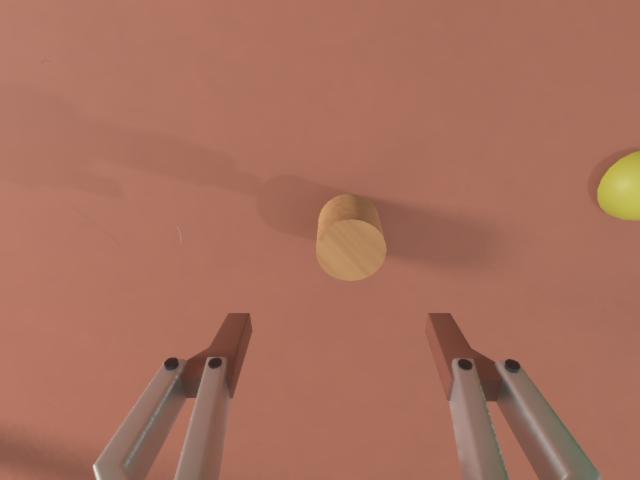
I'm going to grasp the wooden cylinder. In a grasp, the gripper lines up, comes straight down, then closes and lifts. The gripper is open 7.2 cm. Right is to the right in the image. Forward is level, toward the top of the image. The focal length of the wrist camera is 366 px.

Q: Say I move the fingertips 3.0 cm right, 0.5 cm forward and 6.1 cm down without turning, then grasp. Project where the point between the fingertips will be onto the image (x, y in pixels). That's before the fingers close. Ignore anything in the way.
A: (391, 243)

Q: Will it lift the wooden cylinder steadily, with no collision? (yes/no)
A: no

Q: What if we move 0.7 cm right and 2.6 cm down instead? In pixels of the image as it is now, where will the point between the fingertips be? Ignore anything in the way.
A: (352, 286)

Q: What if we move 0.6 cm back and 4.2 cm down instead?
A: (337, 277)

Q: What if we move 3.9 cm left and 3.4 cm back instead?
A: (249, 378)

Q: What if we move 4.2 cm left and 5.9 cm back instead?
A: (249, 414)
